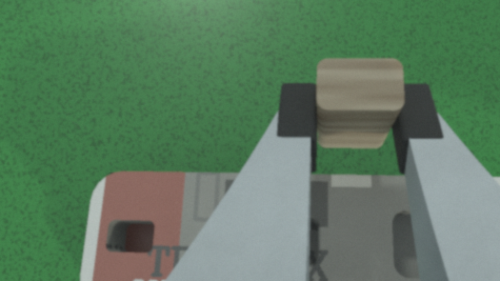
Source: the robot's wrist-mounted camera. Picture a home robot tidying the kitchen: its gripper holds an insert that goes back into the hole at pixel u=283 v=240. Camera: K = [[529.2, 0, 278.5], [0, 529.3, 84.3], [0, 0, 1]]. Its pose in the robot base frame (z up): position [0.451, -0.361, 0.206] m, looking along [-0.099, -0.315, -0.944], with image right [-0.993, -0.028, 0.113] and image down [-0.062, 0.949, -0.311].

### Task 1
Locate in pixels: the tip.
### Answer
(350, 127)
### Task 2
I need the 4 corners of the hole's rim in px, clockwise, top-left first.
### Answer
(249, 215), (318, 217), (318, 265), (247, 263)
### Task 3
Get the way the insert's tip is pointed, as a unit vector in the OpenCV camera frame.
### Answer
[0.07, 0.32, 0.95]
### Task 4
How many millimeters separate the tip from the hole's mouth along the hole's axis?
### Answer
Hard to tell from nearly end-on: probably 0 to 11 mm. A look from the side would help.
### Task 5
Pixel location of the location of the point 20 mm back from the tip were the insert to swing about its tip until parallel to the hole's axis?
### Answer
(354, 108)
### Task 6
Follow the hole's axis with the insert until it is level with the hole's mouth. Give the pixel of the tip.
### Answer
(349, 131)
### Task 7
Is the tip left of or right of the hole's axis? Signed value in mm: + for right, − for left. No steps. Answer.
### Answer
20
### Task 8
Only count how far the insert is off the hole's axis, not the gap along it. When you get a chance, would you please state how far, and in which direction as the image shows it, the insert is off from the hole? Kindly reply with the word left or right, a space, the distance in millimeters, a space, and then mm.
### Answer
right 20 mm
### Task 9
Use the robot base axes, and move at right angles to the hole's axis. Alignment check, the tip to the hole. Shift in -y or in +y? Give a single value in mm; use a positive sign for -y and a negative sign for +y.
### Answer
-32
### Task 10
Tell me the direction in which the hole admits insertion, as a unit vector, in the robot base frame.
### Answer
[-0.19, 0.00, -0.98]
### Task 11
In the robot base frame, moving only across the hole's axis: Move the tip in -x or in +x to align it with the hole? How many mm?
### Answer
+x, 19 mm
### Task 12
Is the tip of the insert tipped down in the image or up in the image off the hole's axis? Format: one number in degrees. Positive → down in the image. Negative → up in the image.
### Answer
0
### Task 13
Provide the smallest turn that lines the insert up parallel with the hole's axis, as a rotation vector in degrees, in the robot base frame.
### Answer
[0, 0, 0]
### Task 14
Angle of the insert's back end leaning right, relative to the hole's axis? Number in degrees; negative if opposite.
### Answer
0
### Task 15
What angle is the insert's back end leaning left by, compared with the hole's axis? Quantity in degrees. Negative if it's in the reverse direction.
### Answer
0
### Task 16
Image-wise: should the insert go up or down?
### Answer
Down
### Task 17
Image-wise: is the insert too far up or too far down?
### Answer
Too far up
